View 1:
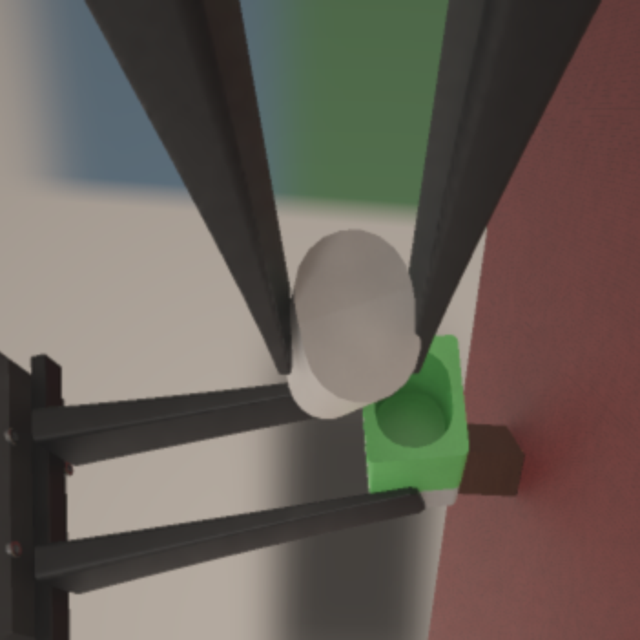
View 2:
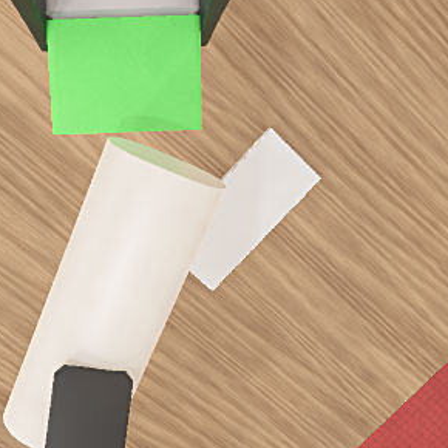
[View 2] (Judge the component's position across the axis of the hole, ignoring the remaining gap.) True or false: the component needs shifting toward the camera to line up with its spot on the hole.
False
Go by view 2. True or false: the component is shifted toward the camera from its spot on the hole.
True
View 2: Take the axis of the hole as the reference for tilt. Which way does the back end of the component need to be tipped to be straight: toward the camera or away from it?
The back end needs to be tipped toward the camera.
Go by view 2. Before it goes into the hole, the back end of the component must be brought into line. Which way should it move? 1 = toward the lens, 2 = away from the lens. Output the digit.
1
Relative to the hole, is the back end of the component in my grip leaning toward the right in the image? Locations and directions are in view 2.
No
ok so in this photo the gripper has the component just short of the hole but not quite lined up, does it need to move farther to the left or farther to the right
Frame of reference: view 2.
farther to the left
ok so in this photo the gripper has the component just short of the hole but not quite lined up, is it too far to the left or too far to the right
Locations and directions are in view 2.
too far to the right
